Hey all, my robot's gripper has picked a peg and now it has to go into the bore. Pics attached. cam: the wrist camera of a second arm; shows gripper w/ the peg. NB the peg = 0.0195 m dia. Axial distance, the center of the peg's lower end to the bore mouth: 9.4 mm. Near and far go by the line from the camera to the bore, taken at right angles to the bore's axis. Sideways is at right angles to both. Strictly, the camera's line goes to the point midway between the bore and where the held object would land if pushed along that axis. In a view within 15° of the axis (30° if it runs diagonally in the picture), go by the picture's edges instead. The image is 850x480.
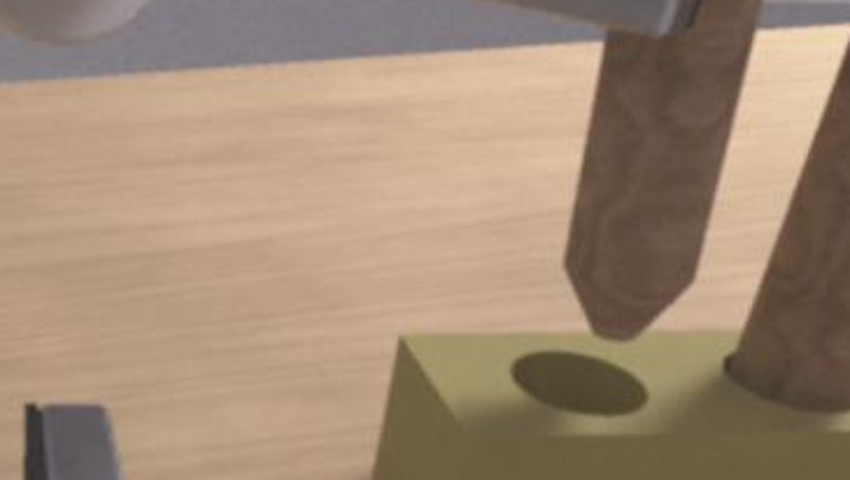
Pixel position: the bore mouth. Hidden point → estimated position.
(577, 382)

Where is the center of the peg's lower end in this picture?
(614, 332)

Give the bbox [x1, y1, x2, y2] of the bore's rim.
[510, 351, 648, 416]

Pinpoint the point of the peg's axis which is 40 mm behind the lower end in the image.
(664, 101)

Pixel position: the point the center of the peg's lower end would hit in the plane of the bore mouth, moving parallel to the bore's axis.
(599, 379)

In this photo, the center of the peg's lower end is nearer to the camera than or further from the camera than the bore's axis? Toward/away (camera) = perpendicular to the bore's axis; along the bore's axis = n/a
Further

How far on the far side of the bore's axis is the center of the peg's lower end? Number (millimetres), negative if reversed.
2.9

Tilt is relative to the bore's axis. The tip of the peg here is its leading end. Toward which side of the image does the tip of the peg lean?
Right

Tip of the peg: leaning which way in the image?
Right
